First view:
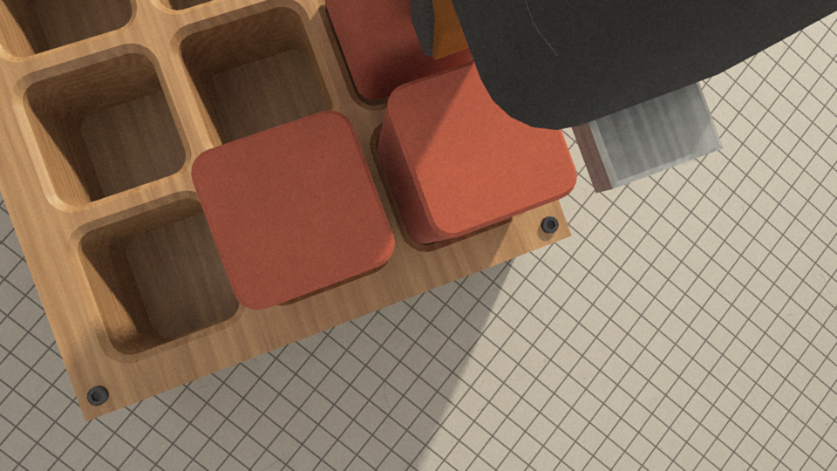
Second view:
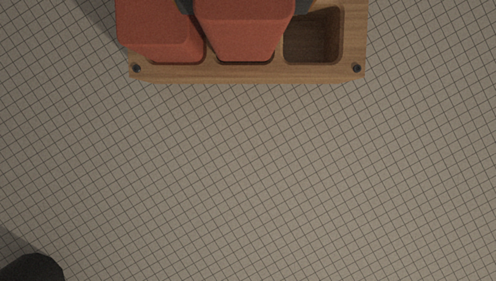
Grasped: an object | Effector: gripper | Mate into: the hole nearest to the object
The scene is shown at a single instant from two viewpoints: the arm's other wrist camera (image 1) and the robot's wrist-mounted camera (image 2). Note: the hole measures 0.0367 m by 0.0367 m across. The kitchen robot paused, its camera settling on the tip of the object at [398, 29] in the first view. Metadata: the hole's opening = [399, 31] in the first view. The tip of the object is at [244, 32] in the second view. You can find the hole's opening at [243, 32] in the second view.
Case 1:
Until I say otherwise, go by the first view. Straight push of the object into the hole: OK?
Yes. It's lined up and straight, so push it straight in.
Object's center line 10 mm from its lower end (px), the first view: [401, 16]
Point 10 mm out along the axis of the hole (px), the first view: [402, 17]
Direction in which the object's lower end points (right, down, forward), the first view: [-0.12, 0.04, 0.99]
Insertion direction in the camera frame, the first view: [-0.12, 0.04, 0.99]
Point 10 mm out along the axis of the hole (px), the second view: [243, 28]
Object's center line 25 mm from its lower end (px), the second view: [244, 20]
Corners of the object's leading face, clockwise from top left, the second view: [217, 4], [270, 4], [270, 59], [217, 59]
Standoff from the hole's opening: 0.2 mm
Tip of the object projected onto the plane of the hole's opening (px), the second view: [244, 32]
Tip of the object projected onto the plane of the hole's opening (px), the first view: [398, 29]

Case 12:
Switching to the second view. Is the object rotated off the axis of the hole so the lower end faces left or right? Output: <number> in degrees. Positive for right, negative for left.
0.0
